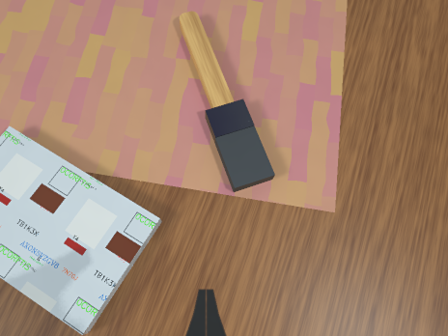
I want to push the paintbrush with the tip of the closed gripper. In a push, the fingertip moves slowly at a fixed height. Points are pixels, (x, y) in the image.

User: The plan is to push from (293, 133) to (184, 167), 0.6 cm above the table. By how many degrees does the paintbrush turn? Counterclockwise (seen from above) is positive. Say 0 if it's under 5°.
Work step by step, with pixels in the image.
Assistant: In the image, it goes mostly left.
The center of mass is at (222, 105).
The push's line passes below the center of mass.
Pushing left, below the center of mass, turns it clockwise.
Answer: -39
